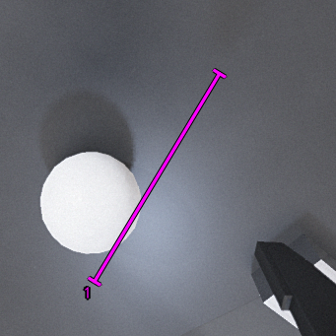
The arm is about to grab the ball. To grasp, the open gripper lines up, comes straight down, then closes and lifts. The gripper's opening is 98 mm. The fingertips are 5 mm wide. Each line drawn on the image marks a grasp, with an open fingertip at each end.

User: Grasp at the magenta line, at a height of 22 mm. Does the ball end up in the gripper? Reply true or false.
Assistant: false
